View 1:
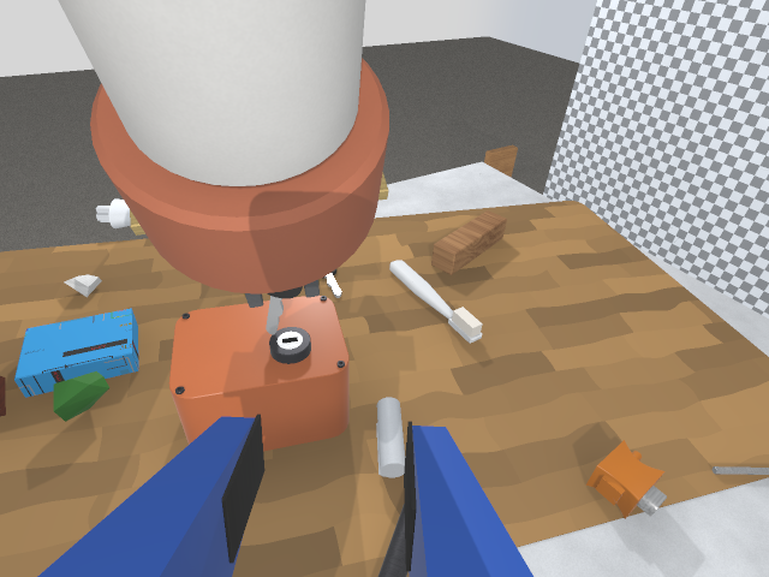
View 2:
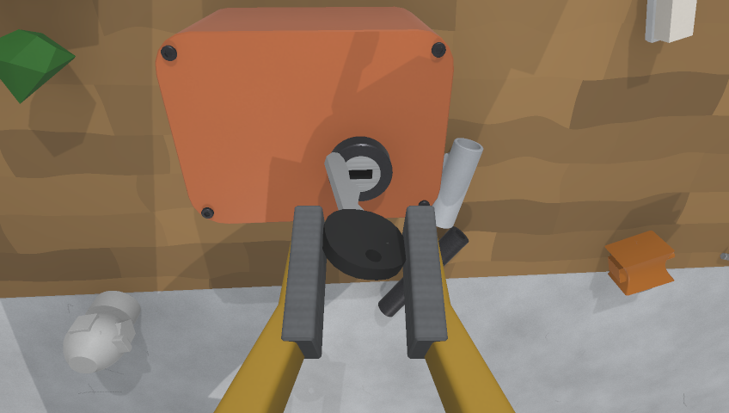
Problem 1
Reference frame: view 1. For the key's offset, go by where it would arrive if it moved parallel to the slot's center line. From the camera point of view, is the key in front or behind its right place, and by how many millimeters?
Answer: Behind, 6.8 mm
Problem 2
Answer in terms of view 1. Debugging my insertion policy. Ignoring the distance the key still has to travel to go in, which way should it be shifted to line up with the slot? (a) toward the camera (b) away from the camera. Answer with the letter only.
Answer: a
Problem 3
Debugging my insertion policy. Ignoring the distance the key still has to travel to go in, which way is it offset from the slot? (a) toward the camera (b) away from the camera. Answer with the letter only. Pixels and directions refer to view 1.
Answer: b
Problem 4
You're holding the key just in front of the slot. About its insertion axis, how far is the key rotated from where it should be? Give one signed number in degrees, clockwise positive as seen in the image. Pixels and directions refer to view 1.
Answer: +17°
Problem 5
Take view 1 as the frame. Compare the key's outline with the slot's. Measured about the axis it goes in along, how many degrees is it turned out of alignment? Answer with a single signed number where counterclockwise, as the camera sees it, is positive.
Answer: -17 degrees
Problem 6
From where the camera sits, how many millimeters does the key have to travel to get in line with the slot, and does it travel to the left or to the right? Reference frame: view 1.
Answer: 8.4 mm, to the right
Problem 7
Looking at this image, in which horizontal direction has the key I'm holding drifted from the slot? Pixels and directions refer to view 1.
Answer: To the left.
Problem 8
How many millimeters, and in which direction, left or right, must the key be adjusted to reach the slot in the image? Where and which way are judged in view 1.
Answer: 8.4 mm, right
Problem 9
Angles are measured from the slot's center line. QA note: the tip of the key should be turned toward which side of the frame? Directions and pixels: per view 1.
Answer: Right
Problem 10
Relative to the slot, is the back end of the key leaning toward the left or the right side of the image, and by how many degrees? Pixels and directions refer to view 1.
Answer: Toward the right side, 11 degrees
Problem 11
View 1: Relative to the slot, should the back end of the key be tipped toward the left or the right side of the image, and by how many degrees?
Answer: Toward the left side, 11 degrees
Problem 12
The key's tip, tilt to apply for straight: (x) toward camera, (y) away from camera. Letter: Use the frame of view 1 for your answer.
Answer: x
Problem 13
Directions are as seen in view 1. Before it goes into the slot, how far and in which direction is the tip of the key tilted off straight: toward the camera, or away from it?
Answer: 8° away from the camera
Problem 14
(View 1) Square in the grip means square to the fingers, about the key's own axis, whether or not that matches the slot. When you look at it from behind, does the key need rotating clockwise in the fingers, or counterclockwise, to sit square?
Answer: counterclockwise
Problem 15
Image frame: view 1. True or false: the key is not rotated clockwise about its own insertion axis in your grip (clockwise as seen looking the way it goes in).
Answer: False
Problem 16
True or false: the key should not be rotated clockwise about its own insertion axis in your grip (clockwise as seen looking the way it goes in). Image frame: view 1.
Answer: True
